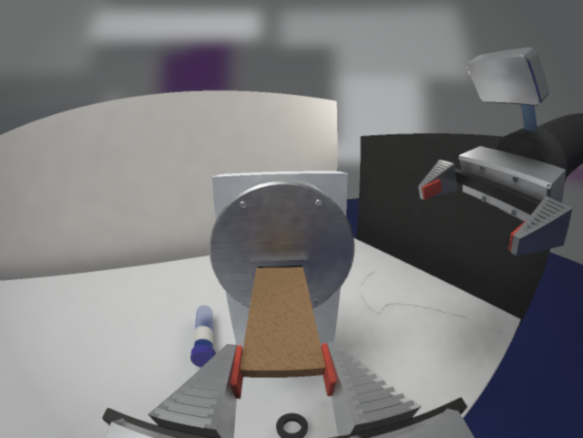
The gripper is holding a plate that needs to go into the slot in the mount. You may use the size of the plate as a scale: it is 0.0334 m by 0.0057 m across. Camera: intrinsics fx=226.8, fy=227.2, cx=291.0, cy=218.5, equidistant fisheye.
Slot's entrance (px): (279, 270)
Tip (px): (279, 271)
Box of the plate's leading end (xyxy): [256, 267, 303, 274]
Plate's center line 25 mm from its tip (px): (280, 290)
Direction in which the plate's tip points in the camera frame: [-0.06, -0.27, 0.96]
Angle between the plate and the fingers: 0°
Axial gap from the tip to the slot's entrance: 8.9 mm
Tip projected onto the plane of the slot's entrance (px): (279, 265)
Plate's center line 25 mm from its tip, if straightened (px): (280, 290)

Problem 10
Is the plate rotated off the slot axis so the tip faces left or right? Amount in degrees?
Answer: 0°

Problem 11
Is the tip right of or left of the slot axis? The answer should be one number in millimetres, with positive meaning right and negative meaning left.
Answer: 0.1

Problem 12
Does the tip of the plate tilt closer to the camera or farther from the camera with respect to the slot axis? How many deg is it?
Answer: 0°

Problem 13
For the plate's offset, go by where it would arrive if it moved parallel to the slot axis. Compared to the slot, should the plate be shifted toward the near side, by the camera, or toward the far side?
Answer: Toward the far side, 3.8 mm.
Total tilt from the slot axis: 0°
